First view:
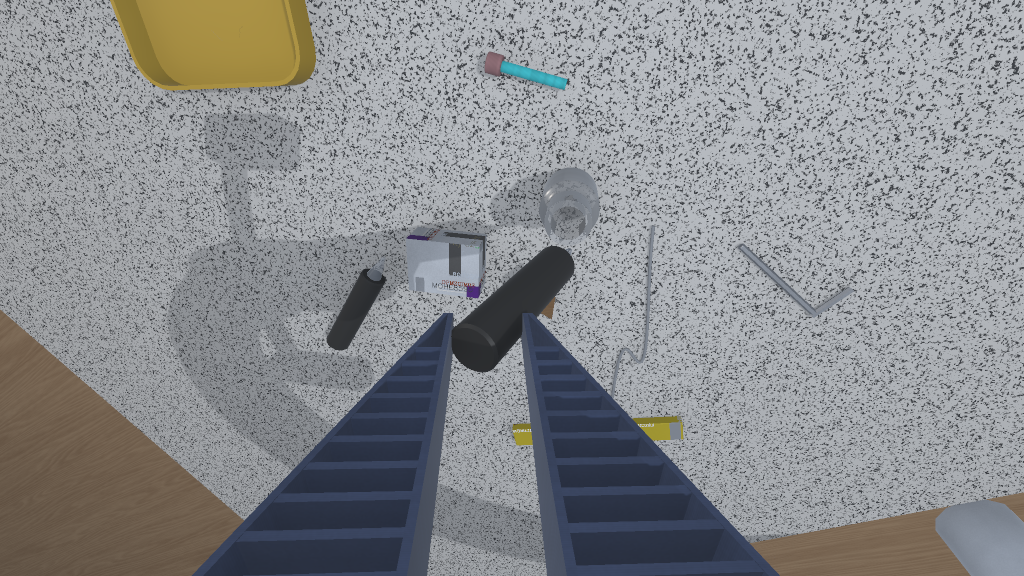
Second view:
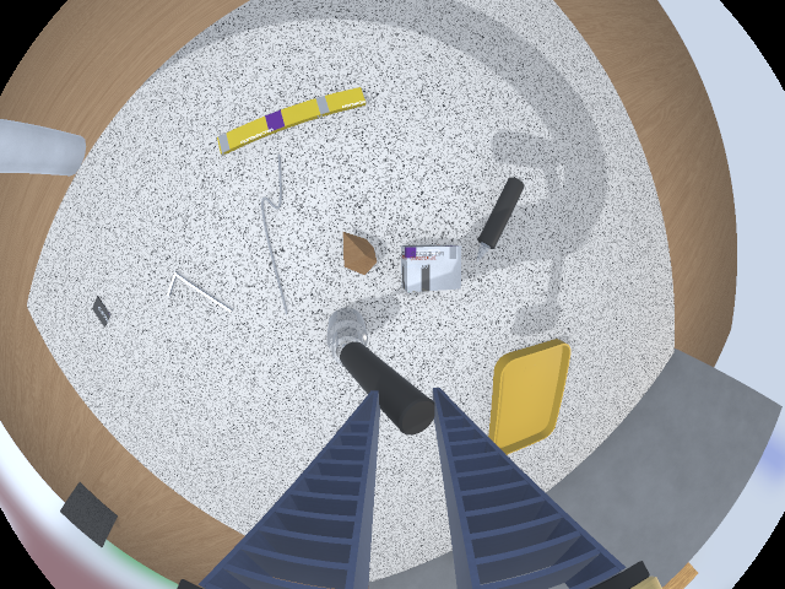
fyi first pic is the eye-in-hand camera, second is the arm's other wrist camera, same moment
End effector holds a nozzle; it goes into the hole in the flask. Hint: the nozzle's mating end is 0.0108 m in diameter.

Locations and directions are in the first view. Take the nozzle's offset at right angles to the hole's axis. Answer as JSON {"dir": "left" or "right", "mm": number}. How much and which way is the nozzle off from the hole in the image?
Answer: {"dir": "right", "mm": 2}
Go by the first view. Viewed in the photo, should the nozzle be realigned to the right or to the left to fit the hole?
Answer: Left
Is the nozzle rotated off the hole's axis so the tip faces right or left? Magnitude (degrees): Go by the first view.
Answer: 19° right
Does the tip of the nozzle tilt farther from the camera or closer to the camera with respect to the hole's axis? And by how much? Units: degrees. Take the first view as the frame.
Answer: 1° closer
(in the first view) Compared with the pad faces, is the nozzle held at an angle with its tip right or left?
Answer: right
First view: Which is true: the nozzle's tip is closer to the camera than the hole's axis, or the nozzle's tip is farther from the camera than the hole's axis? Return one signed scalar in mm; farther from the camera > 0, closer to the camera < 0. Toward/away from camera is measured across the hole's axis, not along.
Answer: 11
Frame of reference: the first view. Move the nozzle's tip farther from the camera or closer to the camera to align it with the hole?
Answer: closer
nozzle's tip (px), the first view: [569, 250]
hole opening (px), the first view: [568, 223]
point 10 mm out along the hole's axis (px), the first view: [567, 229]
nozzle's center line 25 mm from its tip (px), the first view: [551, 268]
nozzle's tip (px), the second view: [343, 345]
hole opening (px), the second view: [348, 351]
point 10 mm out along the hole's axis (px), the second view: [348, 357]
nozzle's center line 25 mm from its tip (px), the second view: [356, 358]
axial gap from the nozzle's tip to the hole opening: 11 mm
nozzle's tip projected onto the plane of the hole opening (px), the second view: [343, 339]
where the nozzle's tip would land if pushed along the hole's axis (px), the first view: [570, 242]
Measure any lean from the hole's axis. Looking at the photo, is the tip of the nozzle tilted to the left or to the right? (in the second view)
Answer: To the left.
